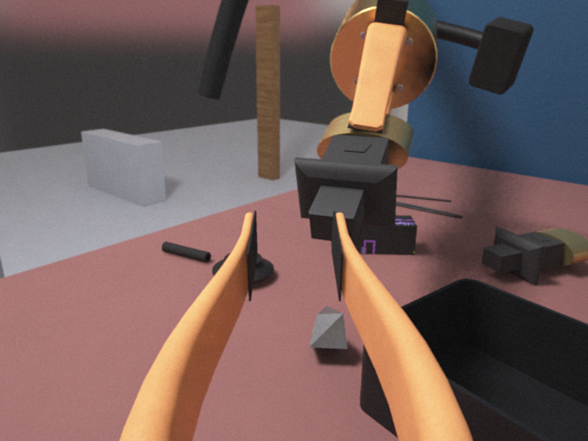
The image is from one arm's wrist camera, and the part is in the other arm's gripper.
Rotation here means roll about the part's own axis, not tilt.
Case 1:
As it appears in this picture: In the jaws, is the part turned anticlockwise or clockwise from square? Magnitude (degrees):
9° anticlockwise

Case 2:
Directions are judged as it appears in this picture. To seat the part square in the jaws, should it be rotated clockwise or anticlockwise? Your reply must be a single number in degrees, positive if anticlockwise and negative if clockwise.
-9

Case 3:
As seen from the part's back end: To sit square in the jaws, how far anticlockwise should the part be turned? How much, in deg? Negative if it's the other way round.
9

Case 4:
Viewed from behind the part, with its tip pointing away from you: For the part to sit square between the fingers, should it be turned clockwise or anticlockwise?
anticlockwise

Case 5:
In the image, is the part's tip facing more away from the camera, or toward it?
toward
